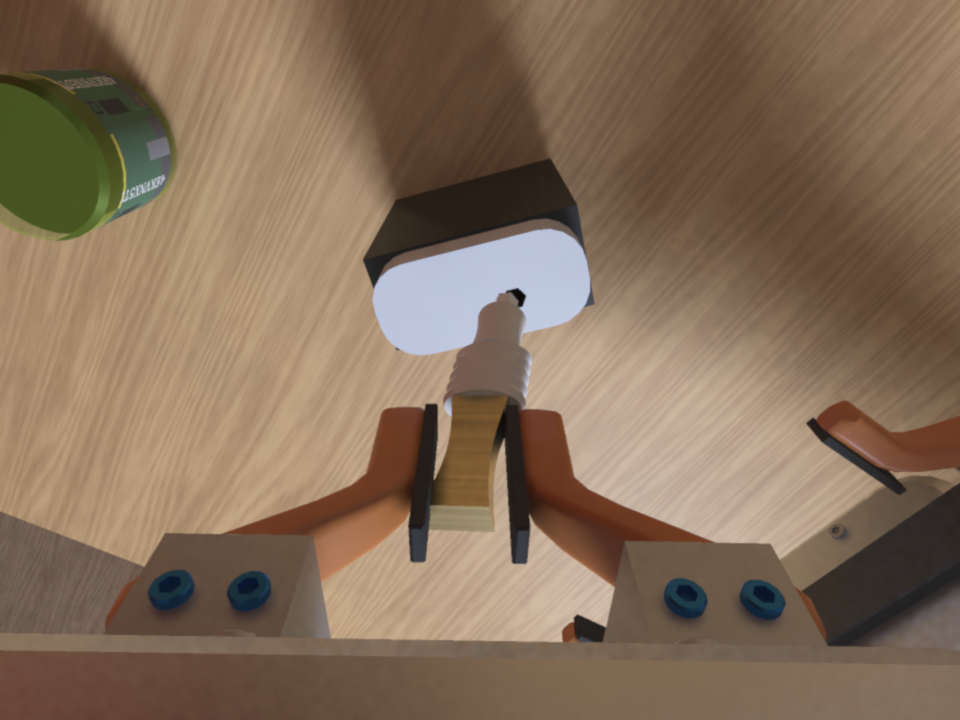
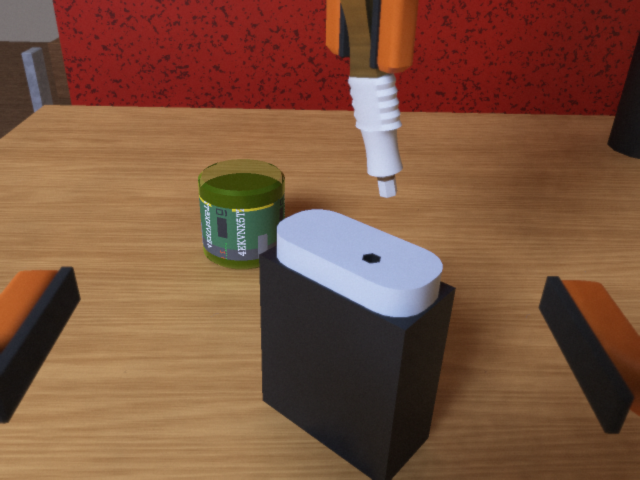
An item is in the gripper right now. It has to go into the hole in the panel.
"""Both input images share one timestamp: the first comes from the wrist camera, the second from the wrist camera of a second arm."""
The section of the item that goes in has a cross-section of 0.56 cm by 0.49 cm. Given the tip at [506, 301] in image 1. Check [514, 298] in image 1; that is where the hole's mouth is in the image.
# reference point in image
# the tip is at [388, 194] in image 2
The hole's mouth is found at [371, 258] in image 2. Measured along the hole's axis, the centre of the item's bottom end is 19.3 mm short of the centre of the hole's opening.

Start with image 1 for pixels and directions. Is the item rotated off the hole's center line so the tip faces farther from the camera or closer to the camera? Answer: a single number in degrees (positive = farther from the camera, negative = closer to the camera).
-9
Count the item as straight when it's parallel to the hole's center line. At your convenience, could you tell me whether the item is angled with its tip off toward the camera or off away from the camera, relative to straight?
Toward
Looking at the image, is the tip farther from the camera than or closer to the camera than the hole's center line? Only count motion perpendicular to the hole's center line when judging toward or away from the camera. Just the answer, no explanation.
Closer
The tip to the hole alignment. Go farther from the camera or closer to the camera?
Farther
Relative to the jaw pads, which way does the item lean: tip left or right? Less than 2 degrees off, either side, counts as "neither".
Right
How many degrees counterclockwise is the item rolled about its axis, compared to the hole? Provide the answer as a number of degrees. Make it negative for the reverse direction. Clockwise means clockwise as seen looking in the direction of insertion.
-6
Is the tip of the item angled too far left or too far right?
Too far right
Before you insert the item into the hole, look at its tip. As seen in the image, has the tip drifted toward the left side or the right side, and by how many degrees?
The right side, 10 degrees
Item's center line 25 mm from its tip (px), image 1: [491, 368]
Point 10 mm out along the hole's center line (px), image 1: [516, 314]
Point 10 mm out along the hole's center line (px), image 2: [374, 230]
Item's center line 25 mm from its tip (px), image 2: [376, 115]
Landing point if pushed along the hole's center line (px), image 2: [383, 247]
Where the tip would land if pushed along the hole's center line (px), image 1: [504, 272]
